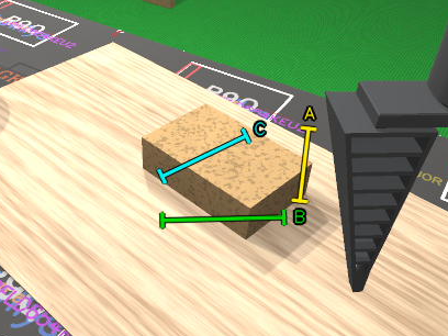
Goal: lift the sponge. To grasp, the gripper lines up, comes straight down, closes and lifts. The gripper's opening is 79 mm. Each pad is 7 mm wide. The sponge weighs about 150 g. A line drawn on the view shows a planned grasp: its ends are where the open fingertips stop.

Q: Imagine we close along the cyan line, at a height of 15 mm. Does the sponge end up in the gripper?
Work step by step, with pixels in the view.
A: Open fingertips: (162, 176) and (246, 135)
Way in: clear.
The fingers overlap it by 13 mm from their tips.
Width at the pads: 65 mm
Once gripped, the pads press on it about 5° from head-on.
Weight: about 150 g
Center of mass: (223, 165), 16 mm horizontally from the middle of where it's gripped
The pads can hold that.
Answer: Yes.
